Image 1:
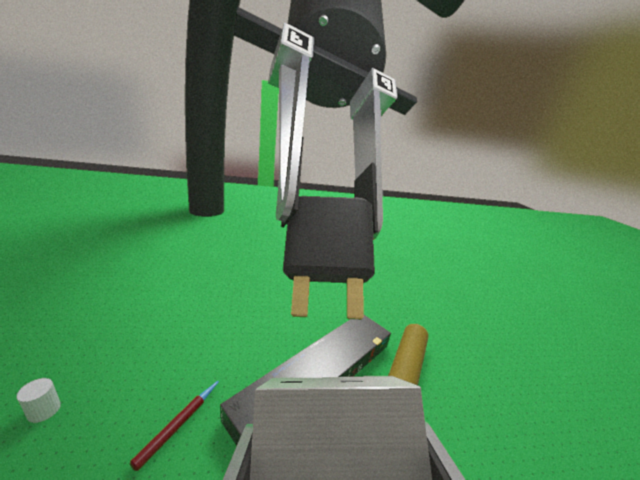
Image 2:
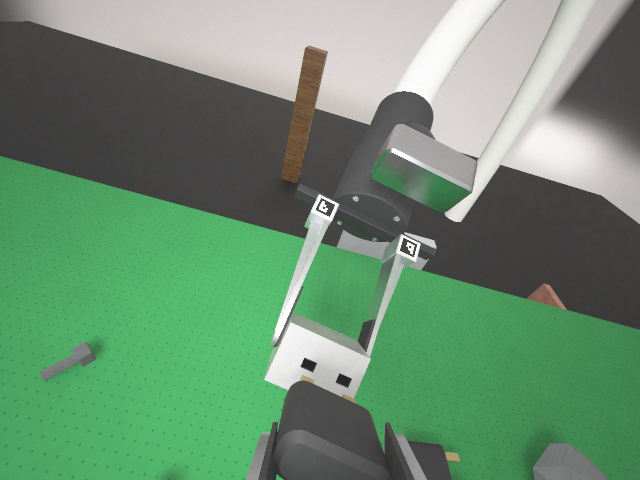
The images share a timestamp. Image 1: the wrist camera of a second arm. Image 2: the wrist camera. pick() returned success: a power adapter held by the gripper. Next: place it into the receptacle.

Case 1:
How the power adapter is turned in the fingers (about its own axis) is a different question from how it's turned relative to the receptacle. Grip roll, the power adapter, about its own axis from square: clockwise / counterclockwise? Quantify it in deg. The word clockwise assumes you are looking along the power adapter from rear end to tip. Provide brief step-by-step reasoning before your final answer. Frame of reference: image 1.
Across its tip, its midline runs from (291, 316) to (363, 319)
Square in the fingers, that would run from (293, 313) to (357, 321)
So it's rolled about 24° clockwise
Answer: Clockwise, 24°
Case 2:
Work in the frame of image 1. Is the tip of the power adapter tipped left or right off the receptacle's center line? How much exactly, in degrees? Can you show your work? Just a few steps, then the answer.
Tip at (327, 317)
50 mm back along its center line: (330, 209)
If it were straight, that would be at (324, 204)
The difference has a component of 5.3 px right
At about 2.16 px/mm, that's 5.3 / 2.16 = 2.5 mm
Its rear end leans asin(2.5 / 50) = 3° that way, so its tip points left
Answer: Left, 3°
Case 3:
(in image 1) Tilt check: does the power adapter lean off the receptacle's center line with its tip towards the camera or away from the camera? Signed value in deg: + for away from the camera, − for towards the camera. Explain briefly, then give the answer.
Tip at (327, 317)
50 mm back along its center line: (330, 209)
If it were straight, that would be at (324, 204)
The difference has a component of 3.8 px away from the camera
At about 1.0 px/mm, that's 3.8 / 1.0 = 3.8 mm
Its rear end leans asin(3.8 / 50) = 4° that way, so its tip points towards the camera
Answer: -4
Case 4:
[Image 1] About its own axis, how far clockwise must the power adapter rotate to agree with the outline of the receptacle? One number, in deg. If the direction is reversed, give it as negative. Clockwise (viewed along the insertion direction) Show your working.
Across its tip, its midline runs from (291, 316) to (363, 319)
Matched to the receptacle, that would run from (291, 316) to (363, 319)
So it's rolled about 0°
Answer: 0
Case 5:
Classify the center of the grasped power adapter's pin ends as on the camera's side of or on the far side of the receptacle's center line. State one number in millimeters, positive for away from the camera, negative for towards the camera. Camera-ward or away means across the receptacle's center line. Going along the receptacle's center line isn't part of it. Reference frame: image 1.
0.5
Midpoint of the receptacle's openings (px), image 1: (321, 381)
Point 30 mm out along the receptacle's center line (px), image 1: (320, 299)
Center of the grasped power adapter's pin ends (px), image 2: (326, 390)
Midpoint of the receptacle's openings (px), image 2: (326, 372)
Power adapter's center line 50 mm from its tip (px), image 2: (332, 471)
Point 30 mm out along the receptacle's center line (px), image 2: (333, 398)
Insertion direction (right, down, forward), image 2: [-0.09, 0.06, 0.99]
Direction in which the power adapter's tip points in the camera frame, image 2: [-0.01, 0.01, 1.00]
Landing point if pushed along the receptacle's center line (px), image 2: (322, 371)
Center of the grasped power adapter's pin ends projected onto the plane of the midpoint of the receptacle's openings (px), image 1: (328, 381)
